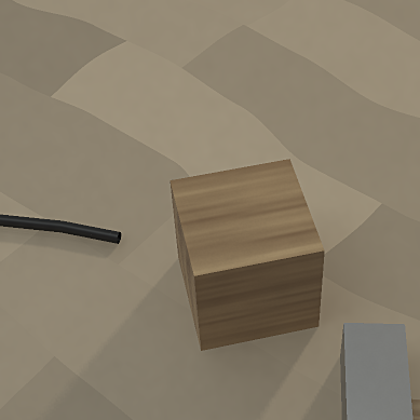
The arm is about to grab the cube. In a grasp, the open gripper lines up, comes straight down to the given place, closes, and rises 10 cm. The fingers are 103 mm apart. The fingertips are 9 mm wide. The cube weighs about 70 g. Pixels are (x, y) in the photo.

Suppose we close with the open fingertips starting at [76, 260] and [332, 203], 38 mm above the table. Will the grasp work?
Yes.
